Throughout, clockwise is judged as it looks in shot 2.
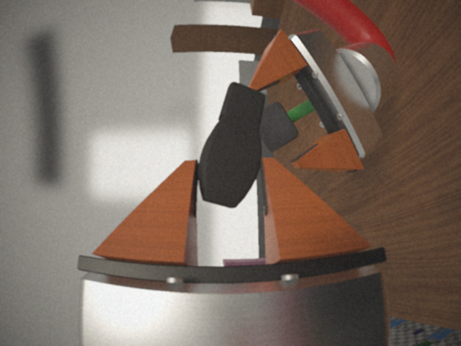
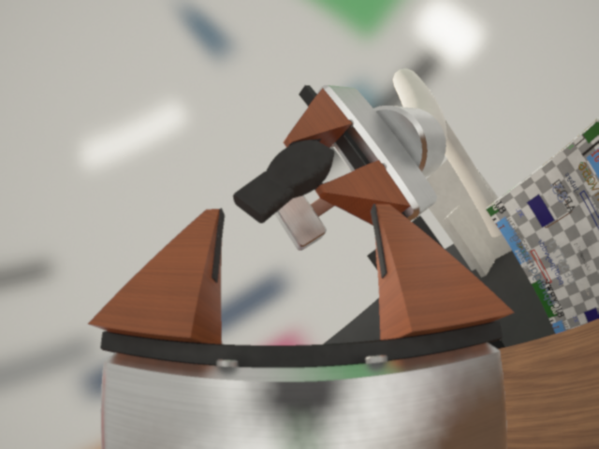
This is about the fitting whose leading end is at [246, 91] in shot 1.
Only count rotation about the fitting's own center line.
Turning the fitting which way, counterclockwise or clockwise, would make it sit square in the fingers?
clockwise
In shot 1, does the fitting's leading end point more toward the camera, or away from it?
away
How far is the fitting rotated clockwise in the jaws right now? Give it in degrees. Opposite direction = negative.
-19.5
